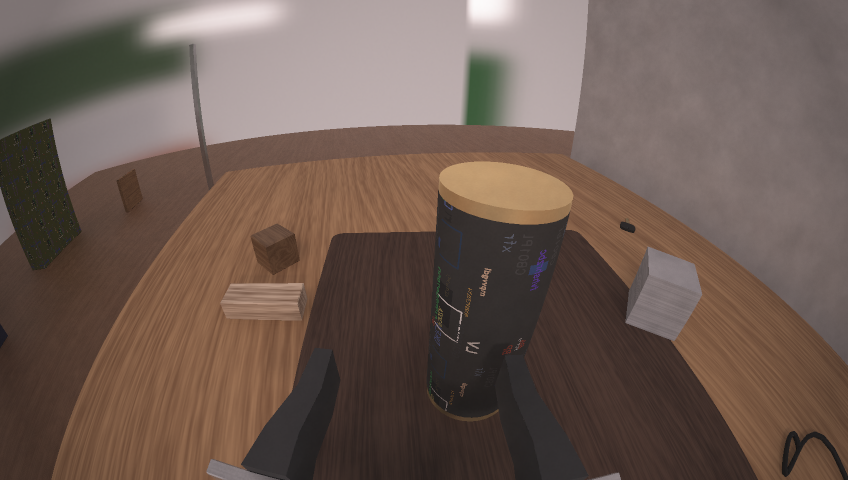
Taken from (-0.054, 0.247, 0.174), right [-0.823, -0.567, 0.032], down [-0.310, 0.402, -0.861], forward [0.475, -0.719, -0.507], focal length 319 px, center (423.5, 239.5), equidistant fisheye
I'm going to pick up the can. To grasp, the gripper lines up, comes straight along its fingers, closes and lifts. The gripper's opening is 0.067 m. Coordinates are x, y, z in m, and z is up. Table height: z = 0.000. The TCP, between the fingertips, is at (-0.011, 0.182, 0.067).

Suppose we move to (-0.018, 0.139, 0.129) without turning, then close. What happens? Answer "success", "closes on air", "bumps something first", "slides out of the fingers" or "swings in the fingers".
success
